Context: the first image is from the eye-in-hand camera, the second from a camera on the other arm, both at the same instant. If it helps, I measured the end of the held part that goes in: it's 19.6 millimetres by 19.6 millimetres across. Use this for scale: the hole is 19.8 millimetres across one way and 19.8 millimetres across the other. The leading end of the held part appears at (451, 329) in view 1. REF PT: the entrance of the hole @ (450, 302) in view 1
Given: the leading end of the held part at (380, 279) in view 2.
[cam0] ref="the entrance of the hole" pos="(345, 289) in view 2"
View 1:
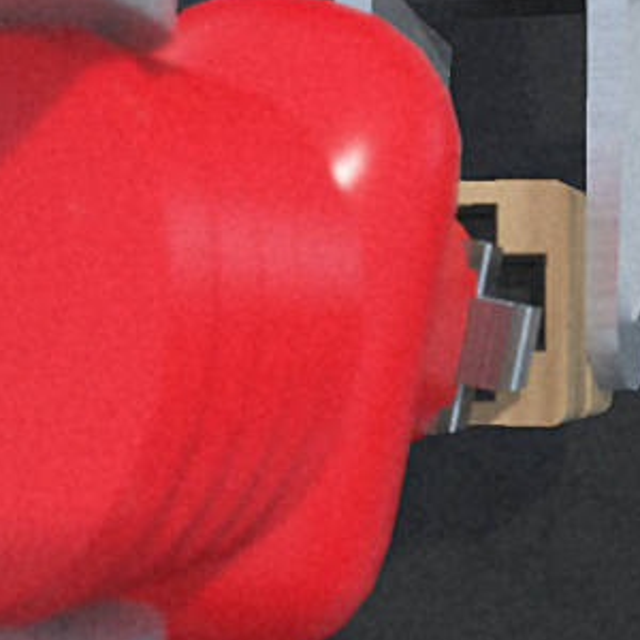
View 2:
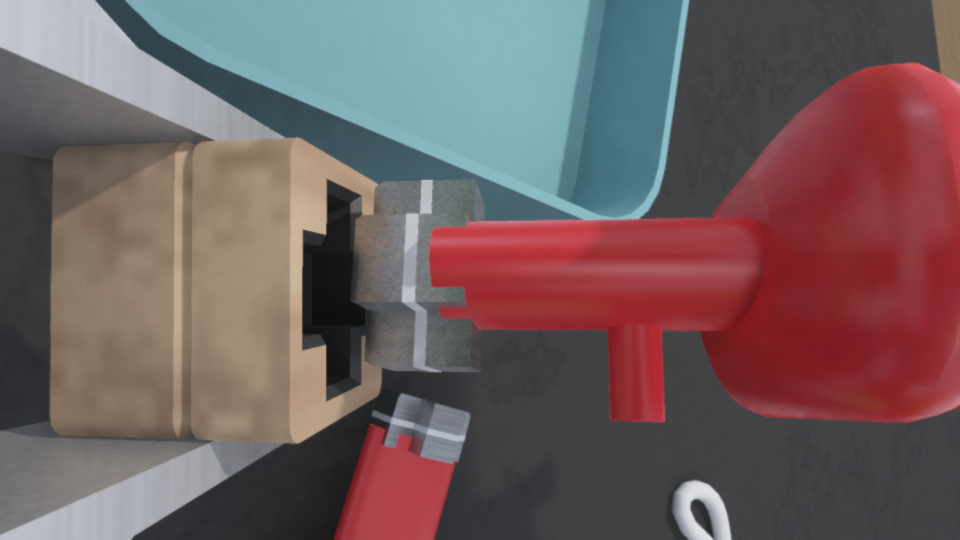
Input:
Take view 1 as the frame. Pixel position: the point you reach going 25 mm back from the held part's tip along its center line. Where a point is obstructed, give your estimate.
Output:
(355, 328)
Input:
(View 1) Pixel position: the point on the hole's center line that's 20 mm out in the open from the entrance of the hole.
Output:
(379, 297)
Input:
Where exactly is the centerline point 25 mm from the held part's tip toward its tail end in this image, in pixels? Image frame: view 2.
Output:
(610, 278)
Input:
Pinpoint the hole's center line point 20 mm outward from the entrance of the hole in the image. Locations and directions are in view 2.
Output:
(533, 289)
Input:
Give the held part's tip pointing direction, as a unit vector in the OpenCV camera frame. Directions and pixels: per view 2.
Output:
[-0.99, 0.00, 0.13]
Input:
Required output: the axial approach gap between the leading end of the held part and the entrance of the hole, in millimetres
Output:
3.0
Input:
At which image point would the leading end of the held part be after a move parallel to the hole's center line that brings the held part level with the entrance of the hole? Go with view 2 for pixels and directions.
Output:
(354, 279)
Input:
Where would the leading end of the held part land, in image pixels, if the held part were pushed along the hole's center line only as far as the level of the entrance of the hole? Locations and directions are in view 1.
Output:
(460, 329)
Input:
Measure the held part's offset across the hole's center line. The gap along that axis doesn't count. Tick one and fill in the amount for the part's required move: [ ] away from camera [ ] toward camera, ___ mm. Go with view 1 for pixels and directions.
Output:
Away from camera, 1.2 mm
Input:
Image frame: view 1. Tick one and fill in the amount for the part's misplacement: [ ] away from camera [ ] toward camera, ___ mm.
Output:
Toward camera, 1.2 mm
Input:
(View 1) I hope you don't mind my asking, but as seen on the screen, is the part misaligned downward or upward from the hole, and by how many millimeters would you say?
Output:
Downward, 3.0 mm
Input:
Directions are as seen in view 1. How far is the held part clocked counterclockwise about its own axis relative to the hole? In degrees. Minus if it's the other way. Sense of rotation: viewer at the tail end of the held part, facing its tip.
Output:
-11
